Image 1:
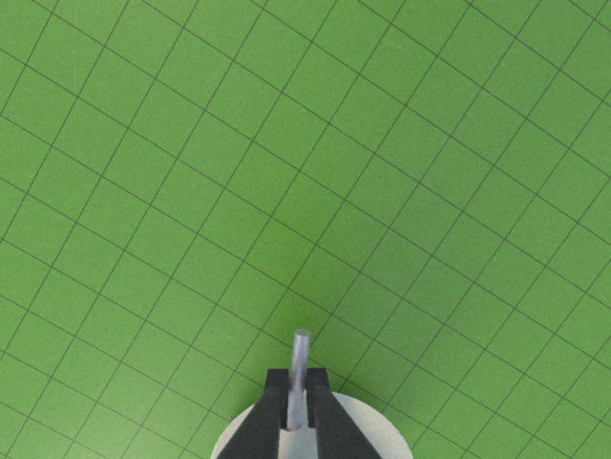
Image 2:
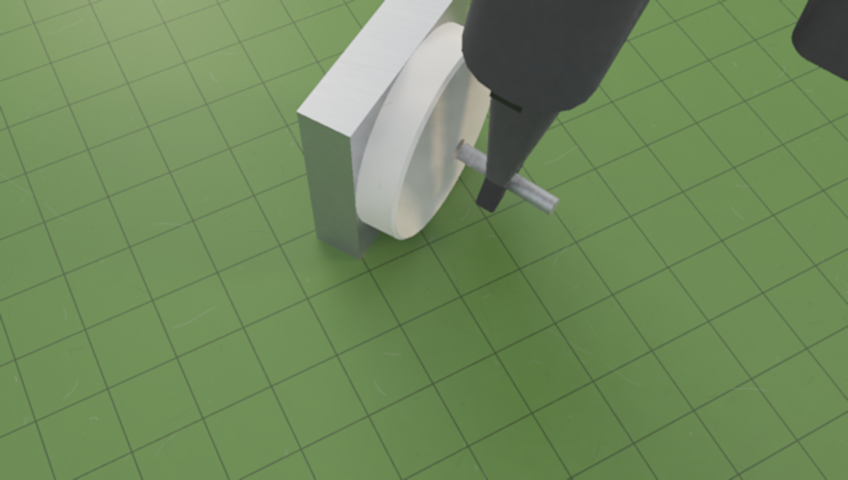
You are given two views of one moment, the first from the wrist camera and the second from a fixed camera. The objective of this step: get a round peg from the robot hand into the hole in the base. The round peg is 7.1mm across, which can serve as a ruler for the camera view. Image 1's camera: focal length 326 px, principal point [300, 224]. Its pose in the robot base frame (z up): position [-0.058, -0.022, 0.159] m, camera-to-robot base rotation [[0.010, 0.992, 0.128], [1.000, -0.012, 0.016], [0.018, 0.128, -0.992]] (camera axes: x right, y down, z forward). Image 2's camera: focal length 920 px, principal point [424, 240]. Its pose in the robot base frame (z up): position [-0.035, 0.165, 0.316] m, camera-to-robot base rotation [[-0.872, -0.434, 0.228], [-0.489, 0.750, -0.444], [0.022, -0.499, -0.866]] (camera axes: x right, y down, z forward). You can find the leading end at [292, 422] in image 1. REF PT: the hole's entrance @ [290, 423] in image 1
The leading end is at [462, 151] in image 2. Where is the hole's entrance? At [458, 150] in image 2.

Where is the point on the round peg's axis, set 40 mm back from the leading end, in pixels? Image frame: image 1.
[302, 336]
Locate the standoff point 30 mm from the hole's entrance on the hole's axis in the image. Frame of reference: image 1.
[290, 360]
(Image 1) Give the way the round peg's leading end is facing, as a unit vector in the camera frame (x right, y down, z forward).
[-0.11, 0.99, 0.12]
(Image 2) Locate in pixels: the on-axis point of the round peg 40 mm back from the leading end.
[550, 204]
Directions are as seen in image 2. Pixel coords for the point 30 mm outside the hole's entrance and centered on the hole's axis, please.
[527, 183]
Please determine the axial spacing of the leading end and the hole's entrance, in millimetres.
2.0 mm
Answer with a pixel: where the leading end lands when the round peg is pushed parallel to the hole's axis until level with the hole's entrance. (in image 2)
[457, 148]
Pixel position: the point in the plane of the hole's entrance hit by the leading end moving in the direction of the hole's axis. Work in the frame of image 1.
[292, 426]
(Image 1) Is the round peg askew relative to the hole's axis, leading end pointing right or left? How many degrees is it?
left, 7 degrees
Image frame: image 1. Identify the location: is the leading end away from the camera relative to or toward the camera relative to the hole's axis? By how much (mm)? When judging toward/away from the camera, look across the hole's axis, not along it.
toward, 2.2 mm
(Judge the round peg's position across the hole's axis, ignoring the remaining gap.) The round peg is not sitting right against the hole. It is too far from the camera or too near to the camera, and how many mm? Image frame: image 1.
Too near to the camera, by 2.2 mm.
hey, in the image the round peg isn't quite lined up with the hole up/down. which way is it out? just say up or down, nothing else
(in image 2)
up
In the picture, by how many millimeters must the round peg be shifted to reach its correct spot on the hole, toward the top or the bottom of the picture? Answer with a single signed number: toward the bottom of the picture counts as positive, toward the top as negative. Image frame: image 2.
+0.6 mm
